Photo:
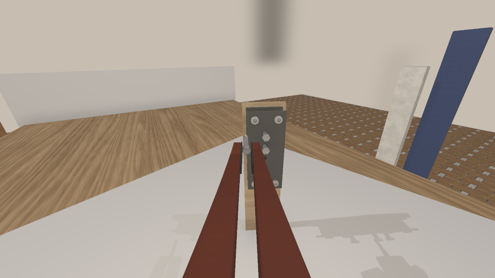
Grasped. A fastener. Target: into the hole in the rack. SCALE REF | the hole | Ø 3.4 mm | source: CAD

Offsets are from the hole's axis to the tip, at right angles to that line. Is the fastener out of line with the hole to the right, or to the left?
left
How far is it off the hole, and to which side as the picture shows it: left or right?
10.3 mm to the left
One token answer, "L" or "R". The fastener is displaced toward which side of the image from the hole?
L
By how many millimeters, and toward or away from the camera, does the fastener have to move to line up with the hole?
22.3 mm away from the camera.
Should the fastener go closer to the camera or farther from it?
Farther
